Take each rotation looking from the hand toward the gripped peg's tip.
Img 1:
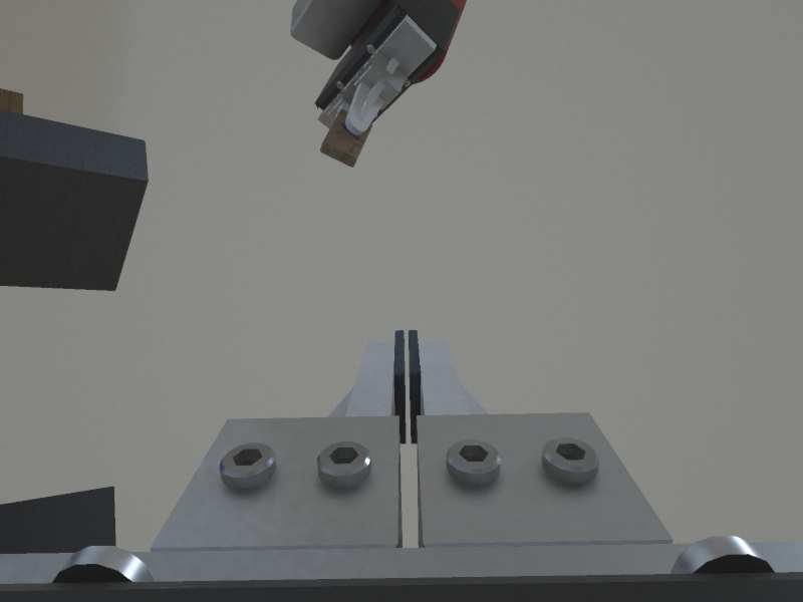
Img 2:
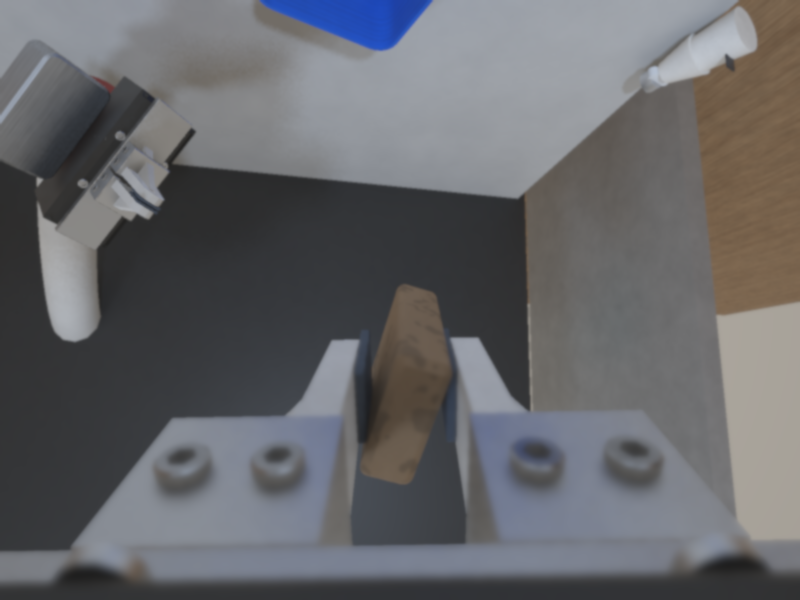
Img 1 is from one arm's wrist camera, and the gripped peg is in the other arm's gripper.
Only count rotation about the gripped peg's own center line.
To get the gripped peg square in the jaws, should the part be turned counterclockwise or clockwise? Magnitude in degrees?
18° counterclockwise

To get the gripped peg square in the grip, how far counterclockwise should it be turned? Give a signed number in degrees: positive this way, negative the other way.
18

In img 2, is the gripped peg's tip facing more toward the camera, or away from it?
away
